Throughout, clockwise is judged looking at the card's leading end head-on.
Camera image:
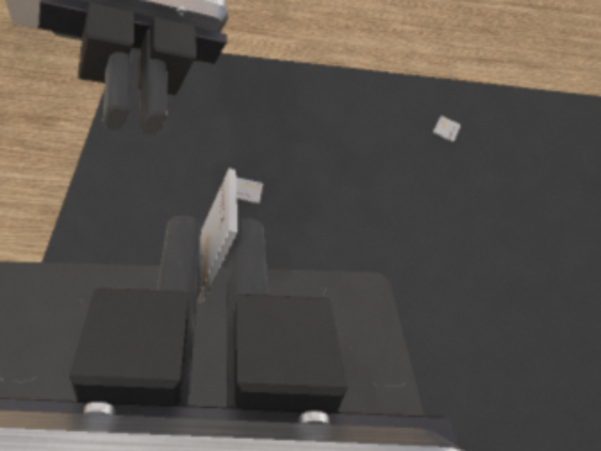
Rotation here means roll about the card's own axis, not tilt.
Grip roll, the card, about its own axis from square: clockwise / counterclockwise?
Counterclockwise
